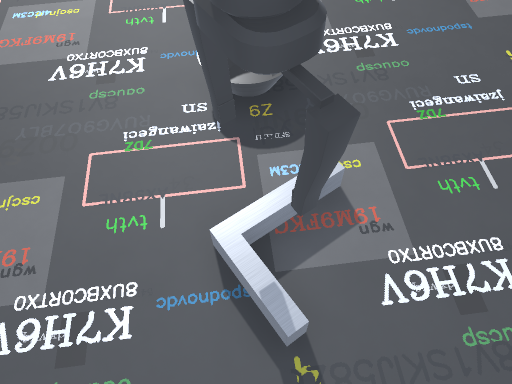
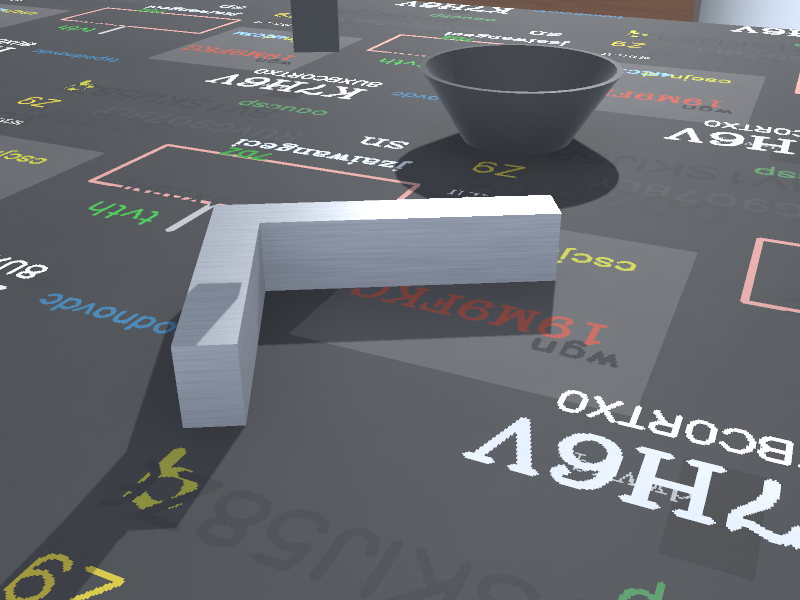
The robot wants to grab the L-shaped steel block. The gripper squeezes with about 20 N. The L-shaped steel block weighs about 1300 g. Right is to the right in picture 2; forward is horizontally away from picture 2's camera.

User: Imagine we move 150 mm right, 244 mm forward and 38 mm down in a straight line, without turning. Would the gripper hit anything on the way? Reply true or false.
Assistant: false
